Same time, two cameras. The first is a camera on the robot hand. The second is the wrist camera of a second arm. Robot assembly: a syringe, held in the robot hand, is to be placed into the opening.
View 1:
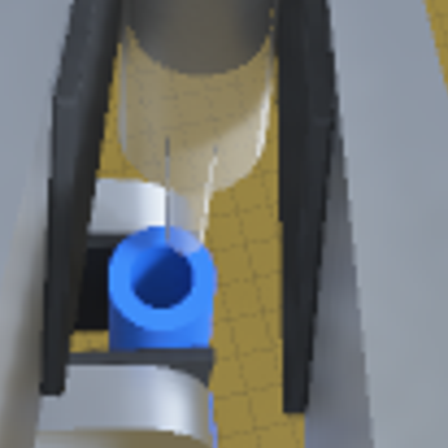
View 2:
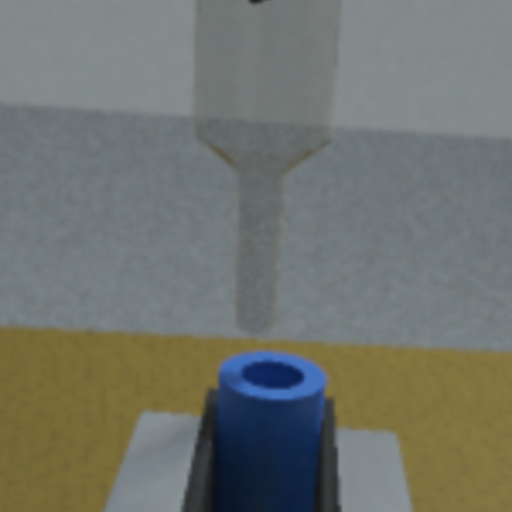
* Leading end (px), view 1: (184, 235)
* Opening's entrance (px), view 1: (161, 276)
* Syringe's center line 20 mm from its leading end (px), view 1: (194, 99)
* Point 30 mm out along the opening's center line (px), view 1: (171, 81)
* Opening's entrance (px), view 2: (272, 374)
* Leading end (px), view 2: (255, 326)
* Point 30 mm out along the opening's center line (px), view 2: (302, 8)
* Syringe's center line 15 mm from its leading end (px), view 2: (262, 150)
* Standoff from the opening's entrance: 3.3 mm
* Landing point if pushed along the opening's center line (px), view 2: (252, 363)
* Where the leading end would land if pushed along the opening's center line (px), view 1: (183, 254)
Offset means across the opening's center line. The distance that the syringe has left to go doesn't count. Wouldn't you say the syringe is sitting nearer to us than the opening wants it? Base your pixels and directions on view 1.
No
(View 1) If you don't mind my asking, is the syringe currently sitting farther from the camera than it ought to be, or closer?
farther
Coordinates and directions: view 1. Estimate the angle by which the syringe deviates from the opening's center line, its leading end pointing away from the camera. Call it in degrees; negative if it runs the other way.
-2
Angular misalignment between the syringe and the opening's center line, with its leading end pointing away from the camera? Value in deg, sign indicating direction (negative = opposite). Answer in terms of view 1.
-2
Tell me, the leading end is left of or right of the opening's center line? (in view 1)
Right
